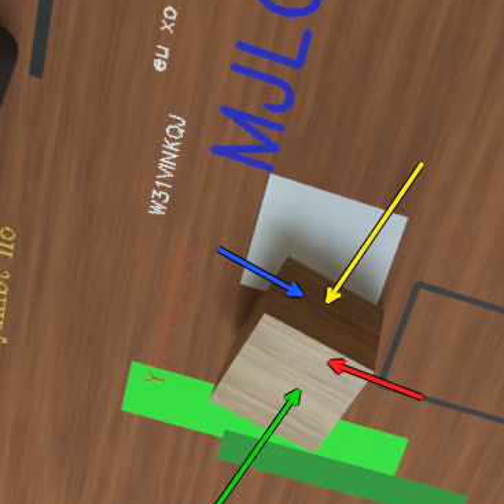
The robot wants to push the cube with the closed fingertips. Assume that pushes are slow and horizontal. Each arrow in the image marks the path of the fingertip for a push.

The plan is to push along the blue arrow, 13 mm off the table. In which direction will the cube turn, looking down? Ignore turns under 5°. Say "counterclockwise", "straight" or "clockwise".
clockwise
